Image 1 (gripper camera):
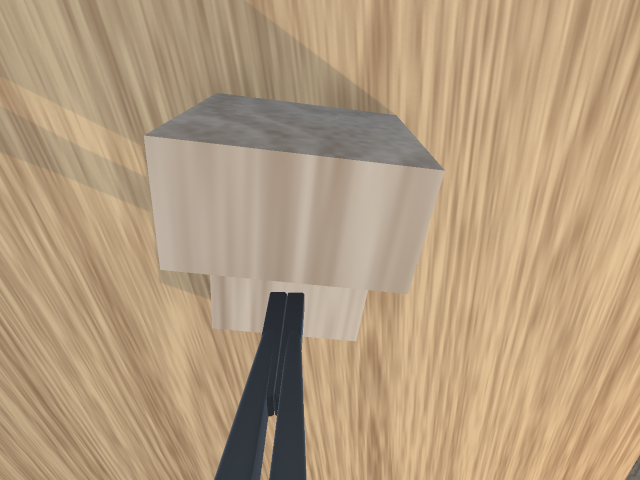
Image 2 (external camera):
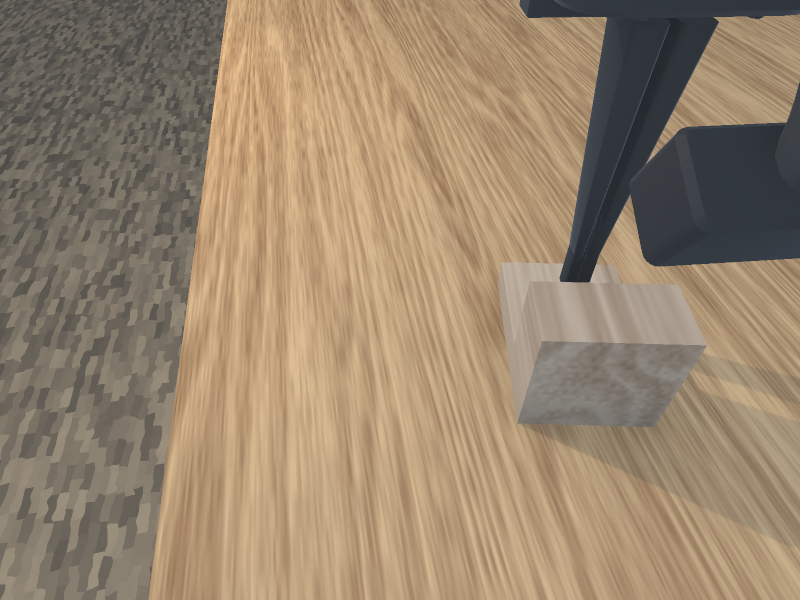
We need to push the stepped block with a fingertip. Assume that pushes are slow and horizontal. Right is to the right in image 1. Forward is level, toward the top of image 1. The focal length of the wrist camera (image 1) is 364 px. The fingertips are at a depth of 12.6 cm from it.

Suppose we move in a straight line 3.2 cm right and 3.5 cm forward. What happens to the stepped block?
It slides, and turns counterclockwise by about 15° (seen from above).

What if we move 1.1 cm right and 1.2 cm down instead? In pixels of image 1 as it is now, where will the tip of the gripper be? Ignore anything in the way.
[319, 280]

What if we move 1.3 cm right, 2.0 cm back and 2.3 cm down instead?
[325, 302]
